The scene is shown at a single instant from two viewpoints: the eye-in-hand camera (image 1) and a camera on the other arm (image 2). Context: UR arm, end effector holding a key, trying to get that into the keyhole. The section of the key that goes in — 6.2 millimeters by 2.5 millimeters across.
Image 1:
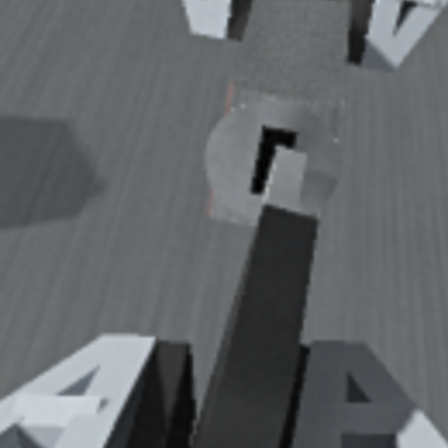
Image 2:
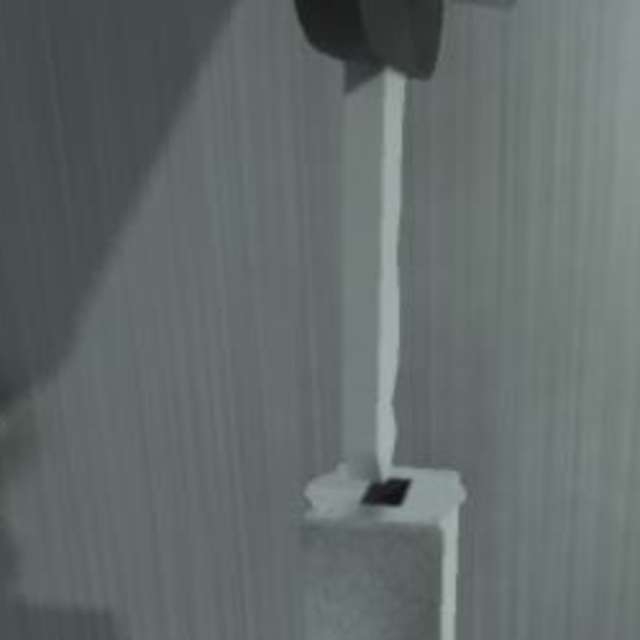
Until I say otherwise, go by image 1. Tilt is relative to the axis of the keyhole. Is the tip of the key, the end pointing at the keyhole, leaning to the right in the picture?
Yes
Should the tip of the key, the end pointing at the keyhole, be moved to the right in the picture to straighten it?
No
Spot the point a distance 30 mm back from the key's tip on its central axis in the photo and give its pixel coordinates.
[244, 360]
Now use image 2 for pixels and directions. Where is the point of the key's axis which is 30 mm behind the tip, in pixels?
[378, 9]
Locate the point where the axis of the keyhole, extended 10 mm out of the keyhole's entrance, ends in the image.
[386, 359]
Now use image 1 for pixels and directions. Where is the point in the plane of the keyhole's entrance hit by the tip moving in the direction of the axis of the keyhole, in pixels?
[287, 160]
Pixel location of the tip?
[286, 166]
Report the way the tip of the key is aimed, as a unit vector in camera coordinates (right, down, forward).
[-0.01, -0.42, 0.91]
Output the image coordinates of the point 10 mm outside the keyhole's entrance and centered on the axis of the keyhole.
[264, 215]
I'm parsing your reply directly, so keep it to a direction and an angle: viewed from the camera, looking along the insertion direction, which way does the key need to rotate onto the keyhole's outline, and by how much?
counterclockwise 5°
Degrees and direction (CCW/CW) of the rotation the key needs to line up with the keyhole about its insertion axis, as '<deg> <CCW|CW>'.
5 CCW
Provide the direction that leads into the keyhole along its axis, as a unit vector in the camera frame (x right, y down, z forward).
[-0.04, -0.43, 0.90]
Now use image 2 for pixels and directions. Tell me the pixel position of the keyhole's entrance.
[387, 491]
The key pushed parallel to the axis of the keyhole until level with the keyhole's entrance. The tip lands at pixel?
[370, 492]
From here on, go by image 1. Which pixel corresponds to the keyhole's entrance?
[273, 162]
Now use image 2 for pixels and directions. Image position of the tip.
[369, 477]
